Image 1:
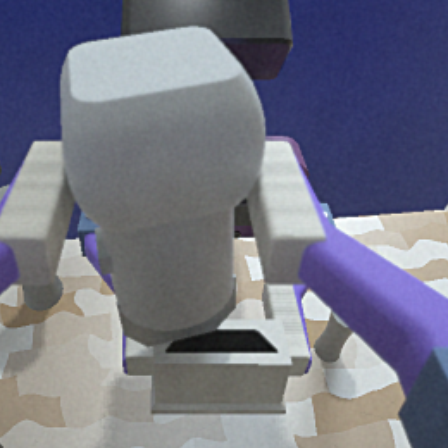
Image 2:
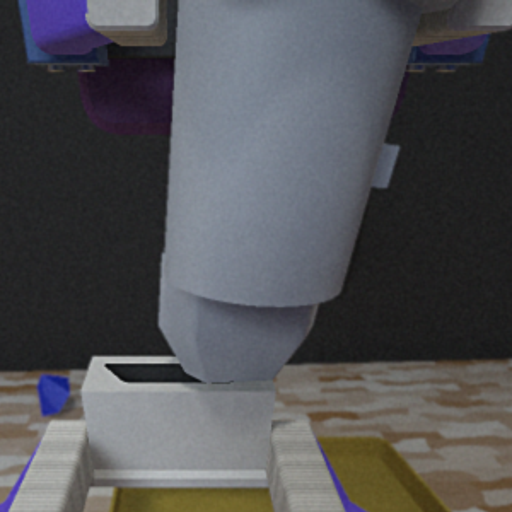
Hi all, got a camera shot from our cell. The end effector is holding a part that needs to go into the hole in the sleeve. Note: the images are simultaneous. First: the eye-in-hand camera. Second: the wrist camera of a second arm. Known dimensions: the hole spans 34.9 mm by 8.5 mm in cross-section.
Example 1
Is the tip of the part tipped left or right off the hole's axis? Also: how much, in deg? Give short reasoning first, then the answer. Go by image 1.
Tip at (180, 331)
50 mm back along its center line: (167, 215)
If it were straight, that would be at (183, 214)
The difference has a component of 16.1 px left
At about 3.86 px/mm, that's 16.1 / 3.86 = 4.2 mm
Its tail end leans asin(4.2 / 50) = 5° that way, so its tip points right
=> 5° right
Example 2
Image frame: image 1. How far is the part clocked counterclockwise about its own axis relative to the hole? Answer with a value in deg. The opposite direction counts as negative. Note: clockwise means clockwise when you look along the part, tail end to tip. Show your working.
Across its tip, its midline runs from (147, 339) to (212, 323)
Matched to the hole, that would run from (146, 332) to (214, 329)
So it's rolled about 12° counterclockwise
=> 12
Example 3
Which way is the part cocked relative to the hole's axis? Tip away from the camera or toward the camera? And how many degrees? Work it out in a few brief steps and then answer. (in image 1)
Tip at (180, 331)
50 mm back along its center line: (167, 215)
If it were straight, that would be at (183, 214)
The difference has a component of 1.7 px toward the camera
At about 2.68 px/mm, that's 1.7 / 2.68 = 0.6 mm
Its tail end leans asin(0.6 / 50) = 1° that way, so its tip points away from the camera
=> 1° away
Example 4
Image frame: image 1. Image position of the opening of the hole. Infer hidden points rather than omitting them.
(220, 340)
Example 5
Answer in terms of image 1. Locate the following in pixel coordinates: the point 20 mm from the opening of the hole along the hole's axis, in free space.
(225, 300)
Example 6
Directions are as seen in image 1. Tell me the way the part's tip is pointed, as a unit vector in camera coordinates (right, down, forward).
[0.08, 0.83, 0.55]
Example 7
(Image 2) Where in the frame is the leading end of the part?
(236, 374)
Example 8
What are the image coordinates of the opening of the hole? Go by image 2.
(179, 372)
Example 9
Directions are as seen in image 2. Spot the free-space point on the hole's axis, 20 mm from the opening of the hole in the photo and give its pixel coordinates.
(177, 287)
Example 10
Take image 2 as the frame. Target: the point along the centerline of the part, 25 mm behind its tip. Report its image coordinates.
(255, 261)
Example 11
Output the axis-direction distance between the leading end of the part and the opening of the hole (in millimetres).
1.0
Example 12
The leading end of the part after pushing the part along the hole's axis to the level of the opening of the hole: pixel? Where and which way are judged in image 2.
(236, 379)
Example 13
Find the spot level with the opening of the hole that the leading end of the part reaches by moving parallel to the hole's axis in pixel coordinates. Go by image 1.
(180, 333)
